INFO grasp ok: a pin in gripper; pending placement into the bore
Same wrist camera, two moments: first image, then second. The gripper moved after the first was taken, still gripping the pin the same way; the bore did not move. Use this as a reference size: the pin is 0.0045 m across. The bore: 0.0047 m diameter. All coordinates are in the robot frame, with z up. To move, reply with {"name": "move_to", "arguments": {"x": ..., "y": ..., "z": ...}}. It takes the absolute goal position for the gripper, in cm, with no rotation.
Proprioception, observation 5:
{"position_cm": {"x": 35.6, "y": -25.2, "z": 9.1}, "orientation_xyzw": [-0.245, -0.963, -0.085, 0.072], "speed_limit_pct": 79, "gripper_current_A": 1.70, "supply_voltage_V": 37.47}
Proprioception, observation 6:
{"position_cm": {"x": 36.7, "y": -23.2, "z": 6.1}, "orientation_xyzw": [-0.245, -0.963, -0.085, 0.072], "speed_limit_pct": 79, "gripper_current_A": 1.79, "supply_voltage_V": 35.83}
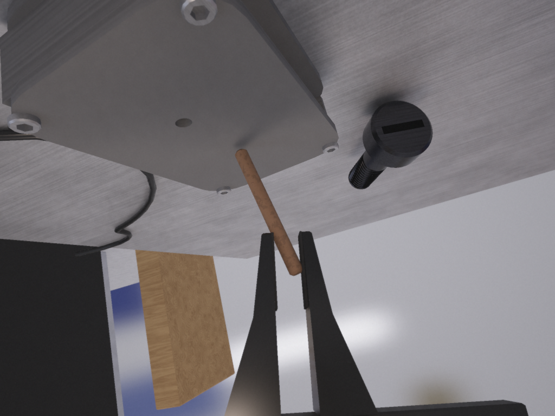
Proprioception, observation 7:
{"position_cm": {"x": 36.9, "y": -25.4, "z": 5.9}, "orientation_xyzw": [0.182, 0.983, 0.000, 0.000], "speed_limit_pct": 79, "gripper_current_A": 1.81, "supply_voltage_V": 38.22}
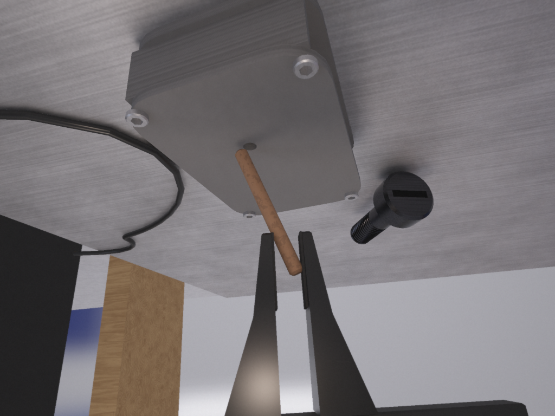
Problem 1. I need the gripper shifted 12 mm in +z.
{"name": "move_to", "arguments": {"x": 36.9, "y": -25.4, "z": 7.1}}
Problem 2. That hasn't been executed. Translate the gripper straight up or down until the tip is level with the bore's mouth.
{"name": "move_to", "arguments": {"x": 36.9, "y": -25.4, "z": 5.7}}
